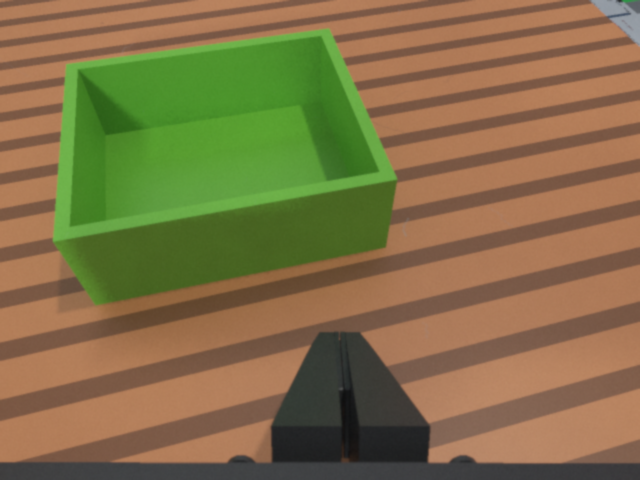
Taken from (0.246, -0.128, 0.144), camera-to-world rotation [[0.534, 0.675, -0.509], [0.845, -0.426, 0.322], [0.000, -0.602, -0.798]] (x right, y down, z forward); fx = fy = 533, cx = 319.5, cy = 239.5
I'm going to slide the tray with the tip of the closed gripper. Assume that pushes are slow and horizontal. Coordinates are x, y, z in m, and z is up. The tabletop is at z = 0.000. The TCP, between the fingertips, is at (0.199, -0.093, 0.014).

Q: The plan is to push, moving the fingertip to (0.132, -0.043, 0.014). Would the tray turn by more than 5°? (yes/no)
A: yes
